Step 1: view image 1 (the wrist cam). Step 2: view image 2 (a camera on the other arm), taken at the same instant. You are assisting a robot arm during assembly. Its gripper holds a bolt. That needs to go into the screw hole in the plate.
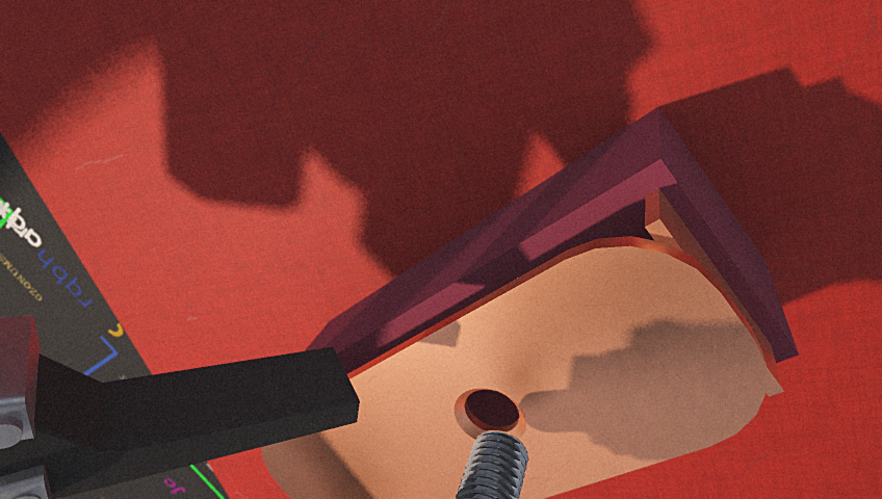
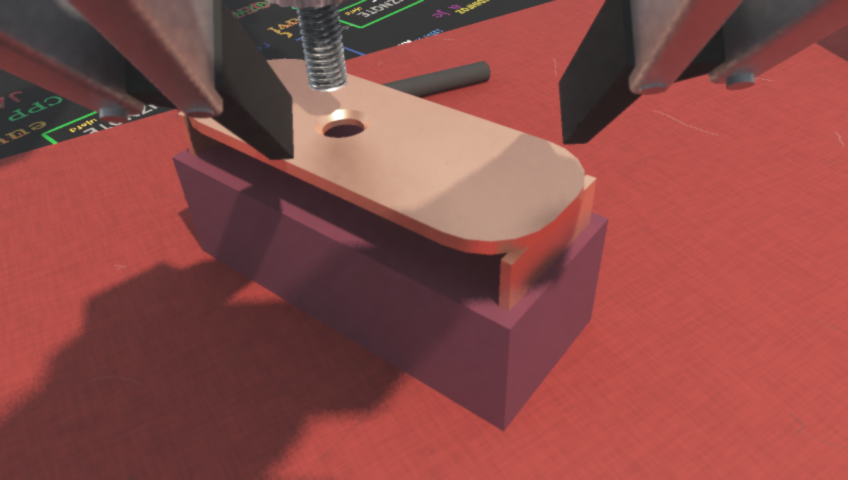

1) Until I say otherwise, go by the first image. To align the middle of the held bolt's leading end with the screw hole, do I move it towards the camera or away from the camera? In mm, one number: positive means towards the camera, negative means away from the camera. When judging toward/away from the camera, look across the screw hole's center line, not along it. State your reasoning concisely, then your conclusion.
The first image: tip at (501, 450), screw hole at (489, 417)
The second image: tip at (328, 84), screw hole at (342, 123)
Let g be the gap along the axis, d the offset away from the first image's camera, and s the offset to the right in the first image
s ≈ 4.5 mm
In the first image it looks 5.4 mm out along the axis: 0.71 g + 0.71 d - 0.02 s = 5.4
In the second image it looks -2.6 mm across the axis (right is positive): 0.99 d + 0.14 s = -2.6
Solving: g = 11.0 mm, d = -3.3 mm
Answer: -3.3
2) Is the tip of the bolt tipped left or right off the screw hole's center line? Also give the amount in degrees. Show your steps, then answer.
Tip at (501, 450)
10 mm back along its center line: (490, 487)
If it were straight, that would be at (490, 487)
The difference has a component of 0.0 px left
At about 5.22 px/mm, that's 0.0 / 5.22 = 0.0 mm
Its tail end leans asin(0.0 / 10) = 0° that way
Answer: 0°
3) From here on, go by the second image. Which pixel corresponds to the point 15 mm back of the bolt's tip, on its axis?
(321, 35)
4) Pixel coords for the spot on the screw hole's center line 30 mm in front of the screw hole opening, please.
(329, 27)
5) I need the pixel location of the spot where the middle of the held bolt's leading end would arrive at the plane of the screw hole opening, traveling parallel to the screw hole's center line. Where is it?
(333, 116)
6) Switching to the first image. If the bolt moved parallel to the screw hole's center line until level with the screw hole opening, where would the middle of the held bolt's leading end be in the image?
(511, 414)
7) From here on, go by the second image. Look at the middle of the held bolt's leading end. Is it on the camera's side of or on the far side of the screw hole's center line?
far side
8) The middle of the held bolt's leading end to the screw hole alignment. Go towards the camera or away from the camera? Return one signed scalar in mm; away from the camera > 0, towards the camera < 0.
-5.0
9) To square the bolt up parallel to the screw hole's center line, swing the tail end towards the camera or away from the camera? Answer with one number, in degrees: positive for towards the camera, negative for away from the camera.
0
